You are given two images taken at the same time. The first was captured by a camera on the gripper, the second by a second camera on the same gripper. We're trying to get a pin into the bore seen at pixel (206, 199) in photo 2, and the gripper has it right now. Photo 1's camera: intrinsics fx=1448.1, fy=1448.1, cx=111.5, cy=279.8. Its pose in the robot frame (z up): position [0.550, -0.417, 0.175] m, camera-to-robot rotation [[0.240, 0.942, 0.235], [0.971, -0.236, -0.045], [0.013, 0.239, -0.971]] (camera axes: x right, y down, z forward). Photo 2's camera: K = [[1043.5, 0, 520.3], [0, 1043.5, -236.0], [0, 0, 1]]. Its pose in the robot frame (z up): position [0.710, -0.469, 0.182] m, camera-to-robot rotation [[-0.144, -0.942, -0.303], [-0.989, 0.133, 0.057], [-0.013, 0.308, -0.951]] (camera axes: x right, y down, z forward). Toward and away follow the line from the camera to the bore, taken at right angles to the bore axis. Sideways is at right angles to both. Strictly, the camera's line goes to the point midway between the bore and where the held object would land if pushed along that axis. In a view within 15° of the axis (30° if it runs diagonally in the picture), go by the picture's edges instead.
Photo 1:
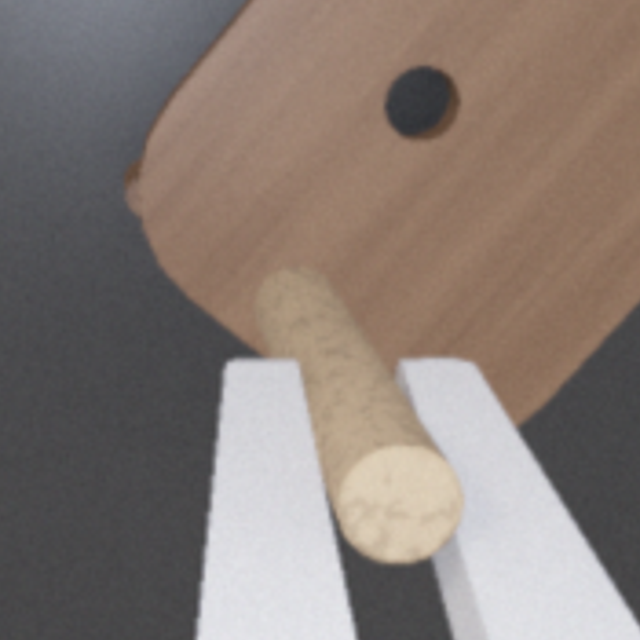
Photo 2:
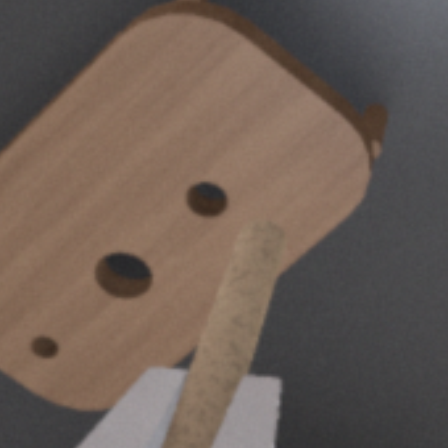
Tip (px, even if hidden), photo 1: [295, 306]
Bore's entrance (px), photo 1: [422, 104]
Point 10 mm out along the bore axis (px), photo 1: [443, 115]
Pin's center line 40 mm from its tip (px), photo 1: [374, 454]
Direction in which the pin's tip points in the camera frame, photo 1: [-0.01, -0.24, 0.97]
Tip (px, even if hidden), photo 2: [263, 237]
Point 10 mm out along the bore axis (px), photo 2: [190, 238]
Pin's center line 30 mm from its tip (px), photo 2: [210, 397]
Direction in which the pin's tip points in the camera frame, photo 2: [0.01, -0.31, 0.95]
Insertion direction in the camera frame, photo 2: [0.01, -0.31, 0.95]
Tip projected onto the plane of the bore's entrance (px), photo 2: [296, 137]
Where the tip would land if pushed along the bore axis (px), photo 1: [264, 248]
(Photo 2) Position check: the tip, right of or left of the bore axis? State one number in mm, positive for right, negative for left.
11.8
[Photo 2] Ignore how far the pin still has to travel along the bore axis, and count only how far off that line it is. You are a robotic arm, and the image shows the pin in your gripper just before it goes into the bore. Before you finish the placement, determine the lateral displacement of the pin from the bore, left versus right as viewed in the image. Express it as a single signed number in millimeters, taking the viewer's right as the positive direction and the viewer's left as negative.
+11.8 mm
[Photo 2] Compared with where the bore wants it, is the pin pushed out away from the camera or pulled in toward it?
Pulled in
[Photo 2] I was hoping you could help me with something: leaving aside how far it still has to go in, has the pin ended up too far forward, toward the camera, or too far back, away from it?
forward
